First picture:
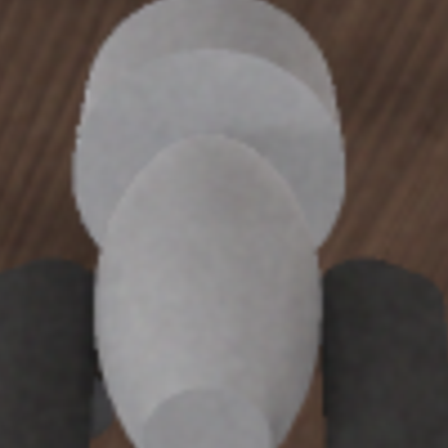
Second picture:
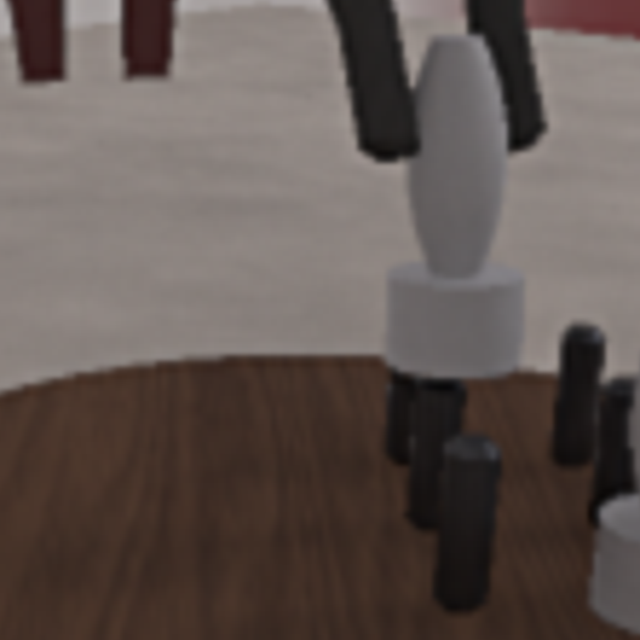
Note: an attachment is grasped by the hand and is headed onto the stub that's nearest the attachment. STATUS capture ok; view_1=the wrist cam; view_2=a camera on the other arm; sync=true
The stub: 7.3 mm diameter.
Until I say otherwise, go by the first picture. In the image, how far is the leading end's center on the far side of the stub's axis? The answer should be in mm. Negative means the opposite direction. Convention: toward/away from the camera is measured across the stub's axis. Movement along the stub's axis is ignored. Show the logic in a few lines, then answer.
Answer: The first picture: leading end at [209, 109], stub at [197, 147]
The second picture: leading end at [453, 362], stub at [442, 373]
Let g be the gap along the axis, d the offset away from the first picture's camera, and s the offset to the right in the first picture
s ≈ 0.7 mm
In the first picture it looks -3.0 mm out along the axis: 0.36 g + 0.93 d - 0.01 s = -3.0
In the second picture it looks 1.7 mm out along the axis: 0.96 g + 0.25 d - 0.14 s = 1.7
Solving: g = 3.0 mm, d = -4.4 mm
Final answer: -4.4

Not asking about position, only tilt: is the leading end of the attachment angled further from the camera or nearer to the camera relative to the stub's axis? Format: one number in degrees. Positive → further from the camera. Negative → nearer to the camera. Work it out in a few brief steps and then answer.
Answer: If it were straight, the attachment would be seen about 19° from end-on
It's seen about 23° from end-on
Its tail end leans 23 - 19 = 4° further from the camera, so its leading end points nearer to the camera
Final answer: -4

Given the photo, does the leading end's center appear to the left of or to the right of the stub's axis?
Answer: right
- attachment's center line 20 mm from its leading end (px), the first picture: [208, 230]
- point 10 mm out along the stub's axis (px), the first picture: [192, 196]
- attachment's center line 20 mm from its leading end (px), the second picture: [456, 216]
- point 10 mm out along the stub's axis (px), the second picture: [447, 303]
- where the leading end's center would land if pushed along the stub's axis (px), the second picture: [451, 383]
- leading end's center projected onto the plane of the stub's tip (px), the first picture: [211, 96]

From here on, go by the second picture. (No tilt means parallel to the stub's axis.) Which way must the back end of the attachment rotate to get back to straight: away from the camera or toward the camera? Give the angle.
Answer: Toward the camera, 2°

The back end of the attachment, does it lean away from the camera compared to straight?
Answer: Yes
